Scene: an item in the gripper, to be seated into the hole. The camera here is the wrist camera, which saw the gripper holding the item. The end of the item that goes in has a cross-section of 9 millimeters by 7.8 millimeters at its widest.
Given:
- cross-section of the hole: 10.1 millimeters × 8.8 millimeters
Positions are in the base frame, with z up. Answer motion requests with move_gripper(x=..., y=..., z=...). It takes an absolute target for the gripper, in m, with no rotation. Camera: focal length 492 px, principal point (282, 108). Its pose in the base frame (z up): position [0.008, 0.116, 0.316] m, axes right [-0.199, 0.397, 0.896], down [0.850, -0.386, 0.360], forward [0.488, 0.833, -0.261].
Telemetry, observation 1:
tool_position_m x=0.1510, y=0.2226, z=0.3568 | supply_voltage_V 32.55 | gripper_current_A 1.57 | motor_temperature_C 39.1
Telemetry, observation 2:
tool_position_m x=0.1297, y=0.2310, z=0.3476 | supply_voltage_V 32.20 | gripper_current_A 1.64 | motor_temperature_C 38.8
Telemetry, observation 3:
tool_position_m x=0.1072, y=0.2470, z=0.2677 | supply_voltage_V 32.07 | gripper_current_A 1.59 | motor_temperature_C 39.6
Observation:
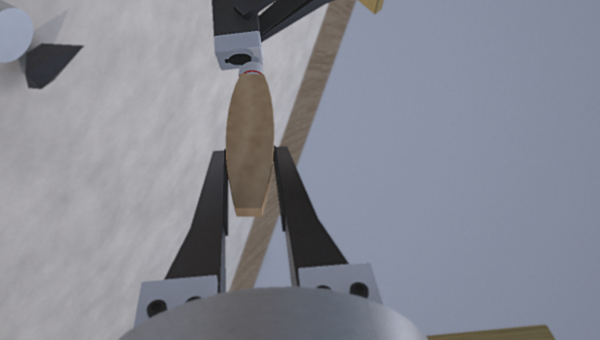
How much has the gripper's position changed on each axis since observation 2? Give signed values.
x=-0.0225, y=0.0160, z=-0.0799

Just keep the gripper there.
move_gripper(x=0.1072, y=0.2470, z=0.2677)

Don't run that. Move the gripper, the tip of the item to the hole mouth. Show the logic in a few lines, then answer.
Now at x=0.1072, y=0.2470, z=0.2677
Move by x=-0.0019, y=-0.0017, z=-0.0050
x: 0.1072 - 0.0019 = 0.1053
y: 0.2470 - 0.0017 = 0.2453
z: 0.2677 - 0.0050 = 0.2627
Final answer: move_gripper(x=0.1053, y=0.2453, z=0.2627)
